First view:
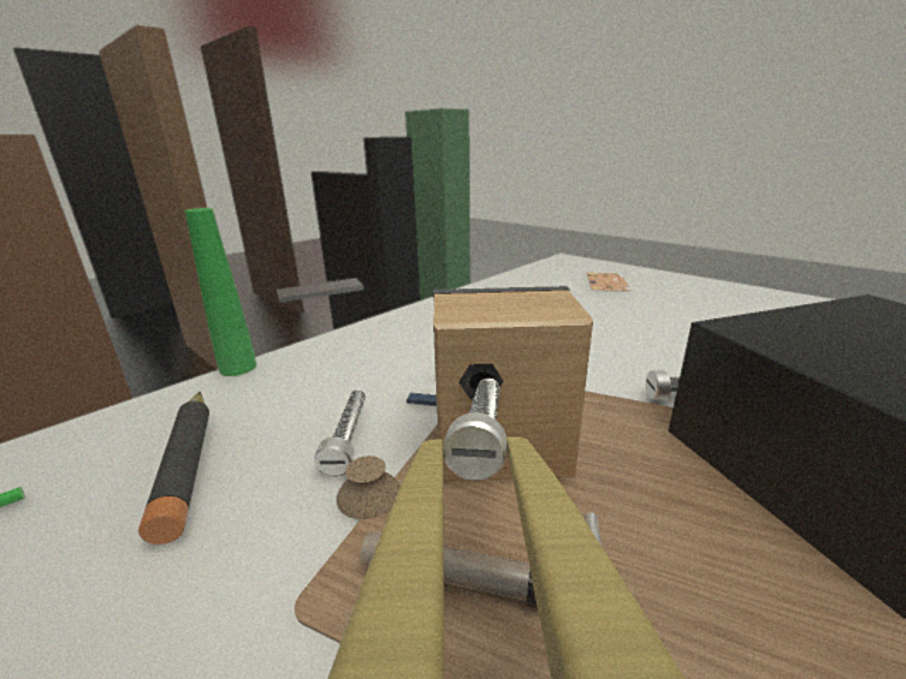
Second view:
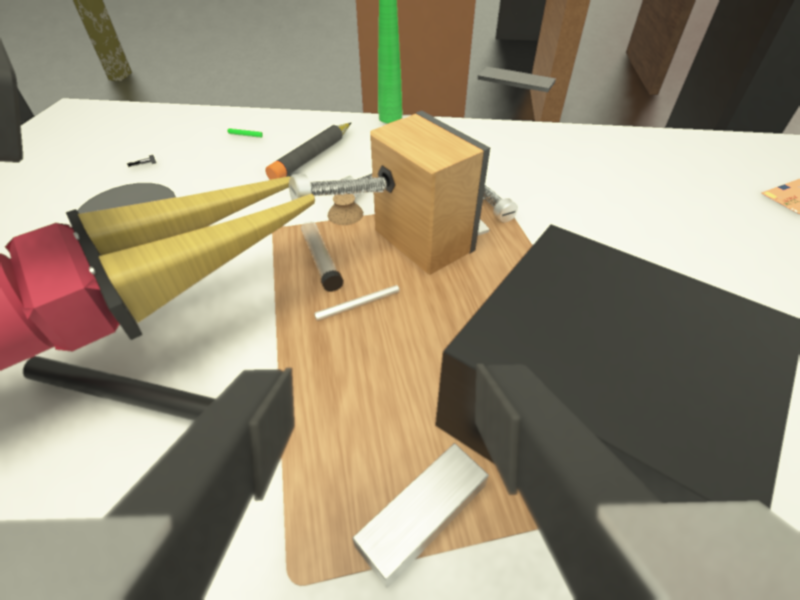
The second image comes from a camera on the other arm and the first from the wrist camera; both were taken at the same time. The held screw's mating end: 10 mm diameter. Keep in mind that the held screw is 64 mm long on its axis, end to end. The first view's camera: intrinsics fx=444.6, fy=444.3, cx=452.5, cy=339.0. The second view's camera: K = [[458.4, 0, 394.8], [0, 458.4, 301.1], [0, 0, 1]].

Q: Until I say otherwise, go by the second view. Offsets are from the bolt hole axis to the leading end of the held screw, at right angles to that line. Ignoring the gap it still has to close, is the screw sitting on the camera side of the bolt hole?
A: Yes
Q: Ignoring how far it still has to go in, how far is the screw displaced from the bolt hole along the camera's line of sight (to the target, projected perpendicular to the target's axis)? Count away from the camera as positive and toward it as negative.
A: -1.9 mm
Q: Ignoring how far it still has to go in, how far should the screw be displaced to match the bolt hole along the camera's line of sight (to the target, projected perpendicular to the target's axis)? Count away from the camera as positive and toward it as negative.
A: +1.9 mm
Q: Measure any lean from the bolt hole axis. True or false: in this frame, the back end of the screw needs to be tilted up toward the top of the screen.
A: False
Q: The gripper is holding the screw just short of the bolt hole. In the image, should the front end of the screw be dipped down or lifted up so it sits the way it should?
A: up
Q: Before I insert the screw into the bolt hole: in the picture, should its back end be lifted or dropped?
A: Dropped
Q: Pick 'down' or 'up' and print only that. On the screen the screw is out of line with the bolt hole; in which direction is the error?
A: down
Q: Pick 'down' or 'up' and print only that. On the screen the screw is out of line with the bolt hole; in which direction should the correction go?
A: up
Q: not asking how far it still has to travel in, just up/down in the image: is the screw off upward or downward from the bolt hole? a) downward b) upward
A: a
